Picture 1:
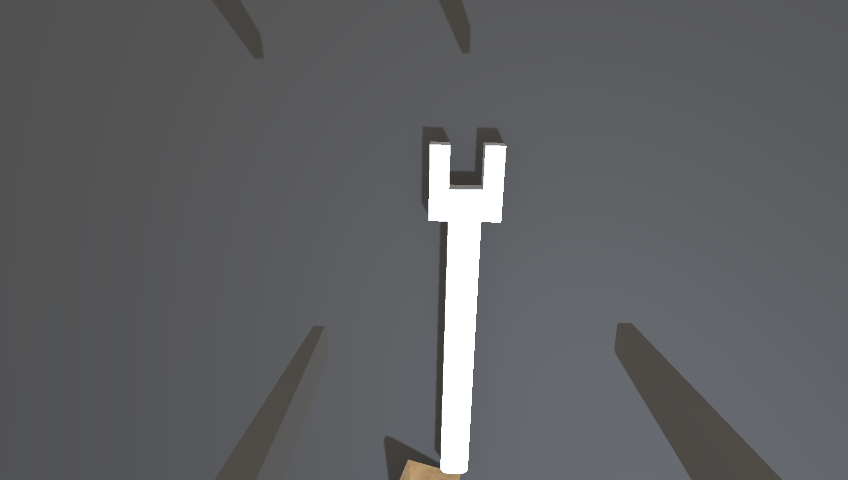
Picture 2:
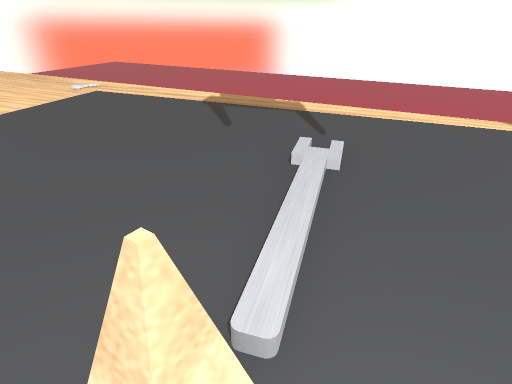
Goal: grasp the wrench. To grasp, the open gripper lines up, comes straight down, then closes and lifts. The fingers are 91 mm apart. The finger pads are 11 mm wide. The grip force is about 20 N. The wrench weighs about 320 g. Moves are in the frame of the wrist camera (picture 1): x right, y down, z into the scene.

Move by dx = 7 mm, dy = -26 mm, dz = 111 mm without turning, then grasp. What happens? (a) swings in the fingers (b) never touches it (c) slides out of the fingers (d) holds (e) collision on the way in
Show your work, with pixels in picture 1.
Open fingertips: (380, 250) and (548, 248)
Their height above the table: 4 mm
Way in: clear.
The fingers overlap it by 6 mm from their tips.
Width at the pads: 17 mm
Once gripped, the pads press on it head-on.
Weight: about 320 g
Center of mass: (460, 310), 36 mm horizontally from the middle of where it's gripped
The pads can hold that.
Answer: d

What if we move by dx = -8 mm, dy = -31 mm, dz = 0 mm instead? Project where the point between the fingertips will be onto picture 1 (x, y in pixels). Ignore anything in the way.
(444, 240)

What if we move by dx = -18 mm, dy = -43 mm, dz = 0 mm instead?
(414, 200)

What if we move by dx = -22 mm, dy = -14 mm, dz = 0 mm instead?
(400, 292)

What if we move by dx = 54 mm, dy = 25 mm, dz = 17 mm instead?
(619, 398)

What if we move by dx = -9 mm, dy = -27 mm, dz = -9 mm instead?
(443, 254)

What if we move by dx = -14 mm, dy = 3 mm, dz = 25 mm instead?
(425, 330)

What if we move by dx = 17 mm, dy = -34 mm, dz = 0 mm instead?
(523, 229)

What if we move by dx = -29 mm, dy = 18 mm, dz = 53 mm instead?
(391, 354)
